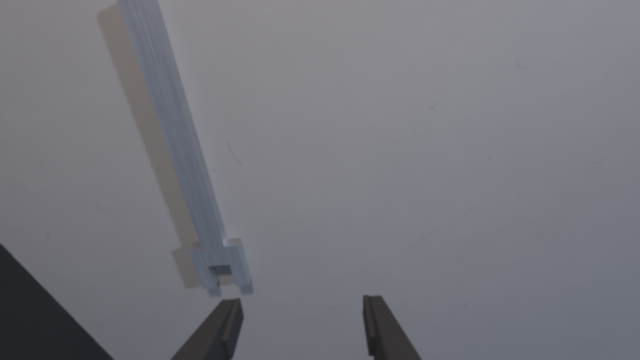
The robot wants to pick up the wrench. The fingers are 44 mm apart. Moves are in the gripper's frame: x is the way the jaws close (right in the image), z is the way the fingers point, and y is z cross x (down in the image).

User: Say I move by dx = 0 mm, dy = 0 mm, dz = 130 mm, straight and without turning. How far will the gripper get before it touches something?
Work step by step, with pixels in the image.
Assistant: Path of the gripper's tip: [302, 305] to [312, 167]
Height above the table: 141 mm to 11 mm
Nothing is in the way.
Answer: All the way

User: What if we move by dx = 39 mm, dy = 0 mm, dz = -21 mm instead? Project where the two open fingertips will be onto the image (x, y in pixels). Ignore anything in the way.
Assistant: [353, 359] and [500, 356]

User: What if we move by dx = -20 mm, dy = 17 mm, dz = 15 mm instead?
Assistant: [209, 309] and [310, 307]

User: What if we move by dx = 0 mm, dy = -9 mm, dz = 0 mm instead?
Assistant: [238, 288] and [363, 285]

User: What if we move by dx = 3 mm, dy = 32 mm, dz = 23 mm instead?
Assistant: [269, 317] and [361, 314]
